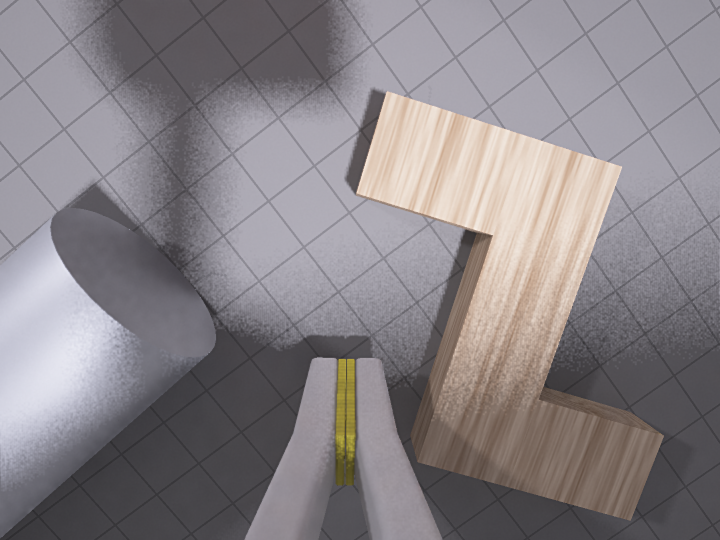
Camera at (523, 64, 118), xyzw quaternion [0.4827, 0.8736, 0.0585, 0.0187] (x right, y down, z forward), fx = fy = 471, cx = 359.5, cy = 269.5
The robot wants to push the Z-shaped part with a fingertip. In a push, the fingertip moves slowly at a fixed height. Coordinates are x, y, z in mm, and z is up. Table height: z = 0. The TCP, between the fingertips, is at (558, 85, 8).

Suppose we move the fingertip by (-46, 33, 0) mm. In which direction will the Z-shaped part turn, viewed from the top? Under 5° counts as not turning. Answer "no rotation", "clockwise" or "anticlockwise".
anticlockwise

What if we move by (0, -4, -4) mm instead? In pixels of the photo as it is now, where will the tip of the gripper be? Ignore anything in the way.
(332, 368)

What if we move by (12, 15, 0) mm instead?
(371, 453)
